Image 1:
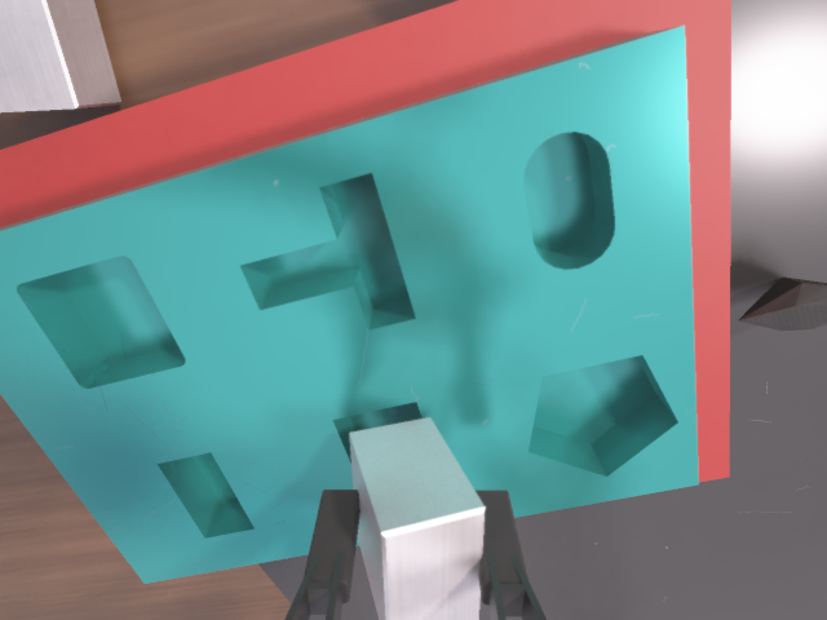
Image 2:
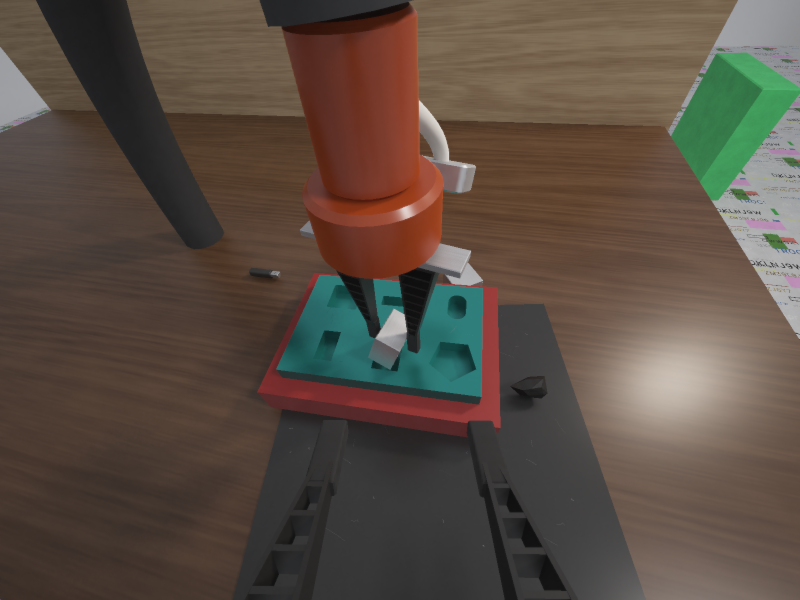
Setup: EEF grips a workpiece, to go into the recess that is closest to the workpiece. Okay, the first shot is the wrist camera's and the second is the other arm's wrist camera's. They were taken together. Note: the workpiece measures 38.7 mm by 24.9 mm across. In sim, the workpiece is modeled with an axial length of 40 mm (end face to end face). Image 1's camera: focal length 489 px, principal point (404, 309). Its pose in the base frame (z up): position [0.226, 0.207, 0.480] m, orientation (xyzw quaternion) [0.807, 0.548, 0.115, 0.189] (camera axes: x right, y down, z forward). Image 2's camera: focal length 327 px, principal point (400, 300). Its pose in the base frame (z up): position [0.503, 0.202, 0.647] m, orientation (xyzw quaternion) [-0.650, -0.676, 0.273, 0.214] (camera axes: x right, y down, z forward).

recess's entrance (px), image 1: (392, 460)
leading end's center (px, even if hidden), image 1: (391, 475)
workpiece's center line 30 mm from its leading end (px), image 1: (422, 551)
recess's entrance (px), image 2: (388, 352)
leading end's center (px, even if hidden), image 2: (387, 348)
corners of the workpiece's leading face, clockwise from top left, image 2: (385, 330), (405, 340), (389, 369), (368, 357)
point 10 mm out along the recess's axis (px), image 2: (387, 346)
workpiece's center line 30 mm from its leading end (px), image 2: (394, 334)
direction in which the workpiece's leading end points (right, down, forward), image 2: [-0.24, 0.58, 0.78]
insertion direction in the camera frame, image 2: [0.07, 0.65, 0.76]
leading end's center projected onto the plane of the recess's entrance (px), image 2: (388, 352)
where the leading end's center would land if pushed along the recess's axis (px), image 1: (392, 460)
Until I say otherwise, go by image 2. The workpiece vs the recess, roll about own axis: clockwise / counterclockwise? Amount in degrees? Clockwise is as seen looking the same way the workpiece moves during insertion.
clockwise, 15 deg
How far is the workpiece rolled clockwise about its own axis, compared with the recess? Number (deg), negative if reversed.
15
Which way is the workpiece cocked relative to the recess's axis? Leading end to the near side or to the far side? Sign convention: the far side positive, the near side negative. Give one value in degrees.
7
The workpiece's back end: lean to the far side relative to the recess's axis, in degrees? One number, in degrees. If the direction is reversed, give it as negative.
-7
